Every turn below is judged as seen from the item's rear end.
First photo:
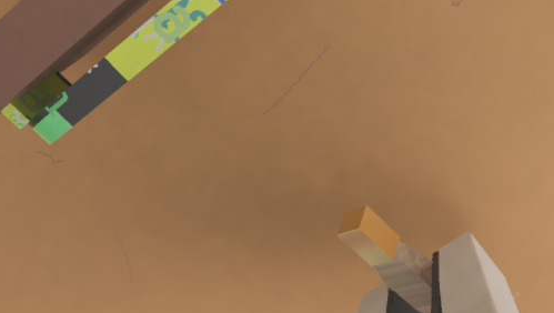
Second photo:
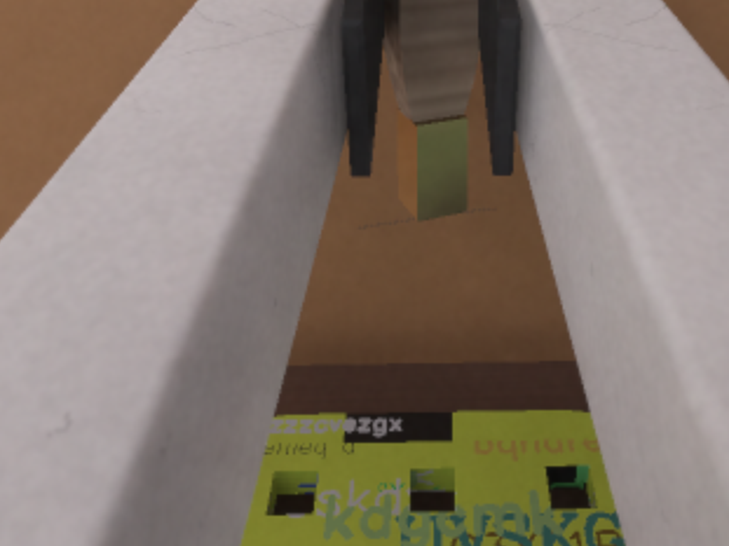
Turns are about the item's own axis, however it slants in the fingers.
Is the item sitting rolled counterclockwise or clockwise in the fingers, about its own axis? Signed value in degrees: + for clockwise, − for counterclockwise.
-23

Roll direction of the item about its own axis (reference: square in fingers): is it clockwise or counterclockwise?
counterclockwise
